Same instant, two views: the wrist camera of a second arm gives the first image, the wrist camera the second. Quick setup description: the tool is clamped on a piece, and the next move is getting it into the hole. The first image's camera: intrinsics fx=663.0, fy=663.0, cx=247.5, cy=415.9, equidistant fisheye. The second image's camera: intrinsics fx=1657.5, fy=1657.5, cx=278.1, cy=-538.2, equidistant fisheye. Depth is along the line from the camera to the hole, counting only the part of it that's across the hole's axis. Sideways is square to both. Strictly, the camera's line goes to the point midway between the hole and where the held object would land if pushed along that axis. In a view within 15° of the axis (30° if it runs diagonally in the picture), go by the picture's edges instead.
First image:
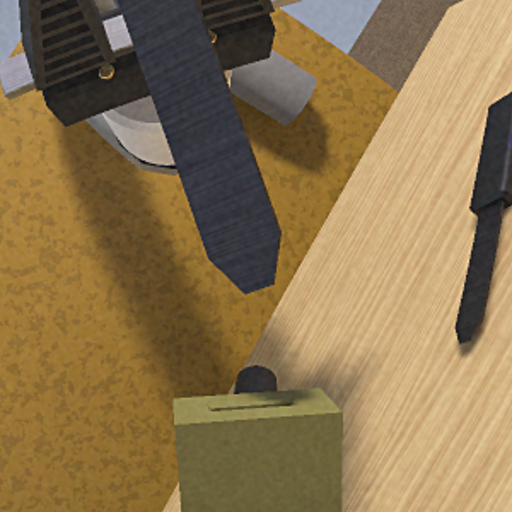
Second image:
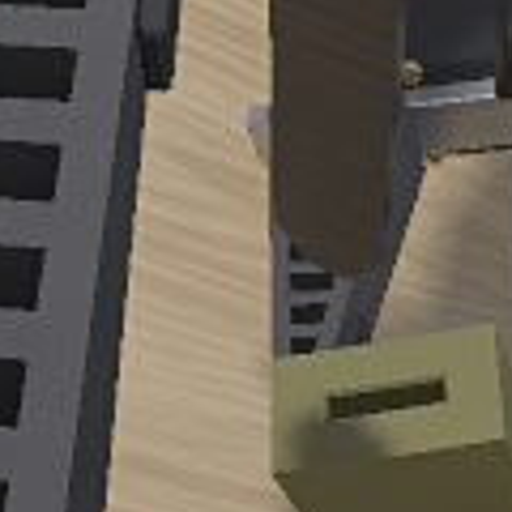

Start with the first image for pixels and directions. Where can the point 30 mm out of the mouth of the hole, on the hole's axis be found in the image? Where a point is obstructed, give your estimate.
[246, 243]

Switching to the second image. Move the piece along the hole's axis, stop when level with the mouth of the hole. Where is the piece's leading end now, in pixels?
[374, 355]

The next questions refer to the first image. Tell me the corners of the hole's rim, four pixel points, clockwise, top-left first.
[210, 405], [292, 399], [295, 404], [212, 410]

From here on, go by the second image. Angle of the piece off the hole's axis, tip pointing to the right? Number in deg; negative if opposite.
-12

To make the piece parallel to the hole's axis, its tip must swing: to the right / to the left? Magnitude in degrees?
Right, 12 degrees

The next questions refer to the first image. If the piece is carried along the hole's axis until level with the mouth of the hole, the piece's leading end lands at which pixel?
[264, 414]

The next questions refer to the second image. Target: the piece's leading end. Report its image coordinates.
[328, 268]

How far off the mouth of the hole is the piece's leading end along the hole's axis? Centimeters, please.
2.22 cm

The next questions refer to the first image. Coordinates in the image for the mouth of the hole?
[253, 404]

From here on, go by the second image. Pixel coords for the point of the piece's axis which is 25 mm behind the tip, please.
[331, 167]

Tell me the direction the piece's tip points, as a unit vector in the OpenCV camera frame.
[0.01, 0.81, 0.58]

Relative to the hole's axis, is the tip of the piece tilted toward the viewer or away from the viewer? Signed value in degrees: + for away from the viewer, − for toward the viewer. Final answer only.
13

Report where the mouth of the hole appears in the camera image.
[383, 398]

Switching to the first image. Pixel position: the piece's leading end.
[259, 289]

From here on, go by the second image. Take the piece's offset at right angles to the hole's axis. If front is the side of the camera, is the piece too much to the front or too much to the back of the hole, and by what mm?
Too much to the back, 6.8 mm.

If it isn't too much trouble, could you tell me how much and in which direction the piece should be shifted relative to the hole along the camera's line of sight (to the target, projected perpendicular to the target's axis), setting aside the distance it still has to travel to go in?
6.8 mm toward the camera

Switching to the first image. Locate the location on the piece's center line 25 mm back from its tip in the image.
[212, 153]

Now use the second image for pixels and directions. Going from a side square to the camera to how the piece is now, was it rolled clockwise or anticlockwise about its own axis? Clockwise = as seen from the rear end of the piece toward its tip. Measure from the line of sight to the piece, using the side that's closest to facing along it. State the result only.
Clockwise

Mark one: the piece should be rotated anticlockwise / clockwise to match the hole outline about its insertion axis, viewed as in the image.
anticlockwise

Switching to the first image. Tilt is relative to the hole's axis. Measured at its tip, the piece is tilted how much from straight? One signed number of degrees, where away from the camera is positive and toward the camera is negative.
-6°
